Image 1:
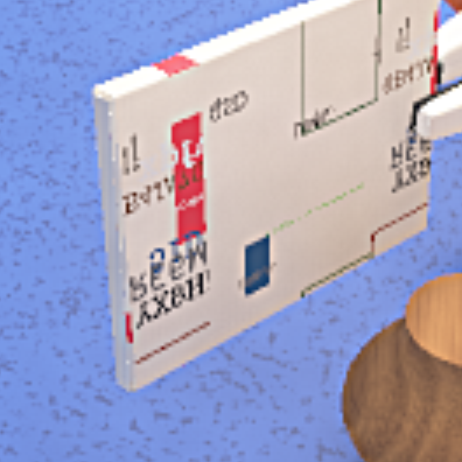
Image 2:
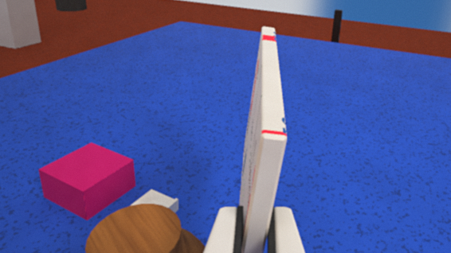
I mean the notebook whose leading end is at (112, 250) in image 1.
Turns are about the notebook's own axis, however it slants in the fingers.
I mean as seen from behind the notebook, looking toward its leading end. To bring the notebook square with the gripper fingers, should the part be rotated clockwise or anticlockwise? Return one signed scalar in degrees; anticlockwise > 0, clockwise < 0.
7
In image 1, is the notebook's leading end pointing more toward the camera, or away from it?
toward
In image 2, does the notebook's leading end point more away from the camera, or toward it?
away
